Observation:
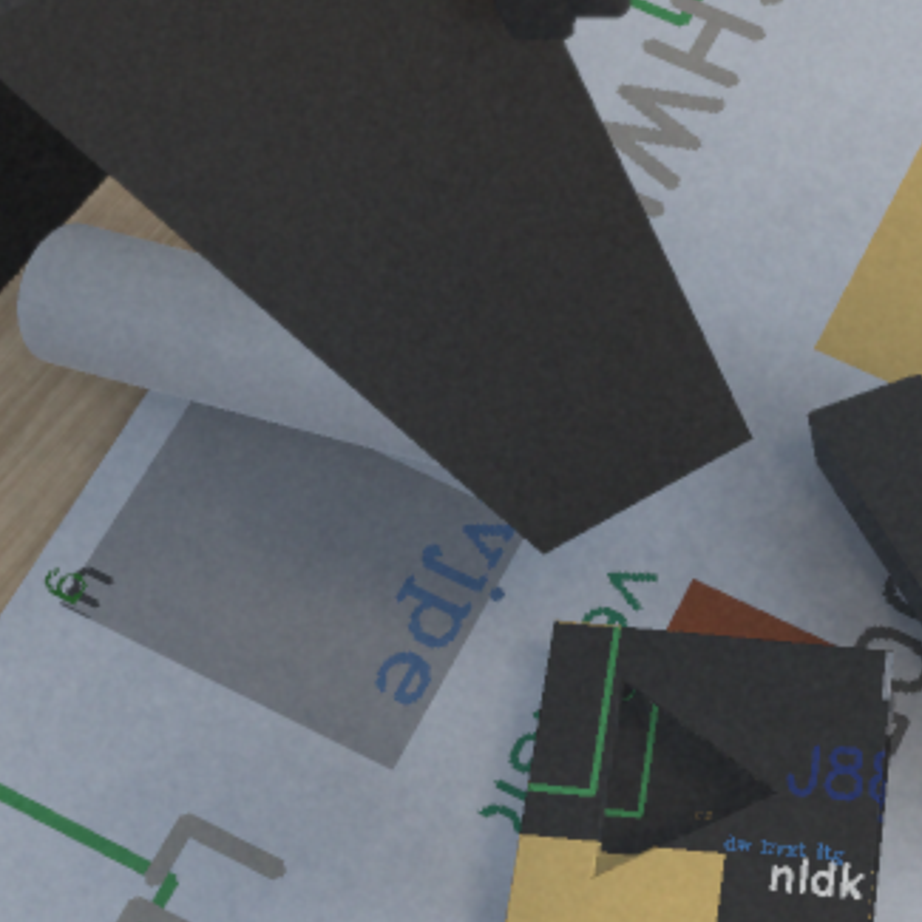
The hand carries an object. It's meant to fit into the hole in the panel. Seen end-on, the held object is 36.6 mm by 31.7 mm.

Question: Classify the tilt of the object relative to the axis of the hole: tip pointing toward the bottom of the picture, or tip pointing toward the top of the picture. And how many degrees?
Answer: 1° down
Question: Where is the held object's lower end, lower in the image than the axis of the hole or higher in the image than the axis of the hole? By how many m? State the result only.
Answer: 0.0442 m higher
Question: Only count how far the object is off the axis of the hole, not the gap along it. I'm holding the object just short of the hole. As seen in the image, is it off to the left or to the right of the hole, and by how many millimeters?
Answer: To the right, 3.6 mm
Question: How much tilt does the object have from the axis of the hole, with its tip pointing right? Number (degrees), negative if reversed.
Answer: 3
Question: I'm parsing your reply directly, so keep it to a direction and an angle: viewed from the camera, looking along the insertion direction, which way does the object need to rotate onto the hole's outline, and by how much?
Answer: clockwise 5°
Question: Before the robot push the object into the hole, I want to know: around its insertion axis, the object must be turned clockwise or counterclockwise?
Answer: Clockwise
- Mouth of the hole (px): (663, 781)
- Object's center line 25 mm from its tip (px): (578, 385)
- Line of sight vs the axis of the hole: 10°
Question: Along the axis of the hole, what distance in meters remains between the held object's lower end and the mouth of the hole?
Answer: Unclear from nearly end-on: probably 0.0580 to 0.0900 m. A side view would settle it.
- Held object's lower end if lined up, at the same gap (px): (579, 726)
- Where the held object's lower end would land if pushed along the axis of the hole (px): (690, 566)
